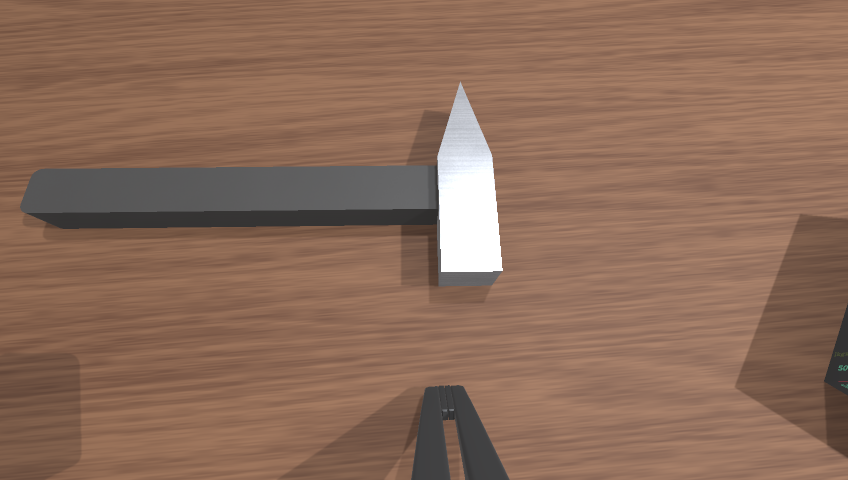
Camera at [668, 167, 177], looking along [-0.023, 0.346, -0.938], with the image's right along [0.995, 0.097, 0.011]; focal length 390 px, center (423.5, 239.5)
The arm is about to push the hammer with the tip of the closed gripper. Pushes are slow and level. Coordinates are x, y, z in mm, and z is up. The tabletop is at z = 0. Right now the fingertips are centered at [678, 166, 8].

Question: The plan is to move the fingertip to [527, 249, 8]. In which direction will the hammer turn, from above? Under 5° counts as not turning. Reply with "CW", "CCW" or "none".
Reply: CW
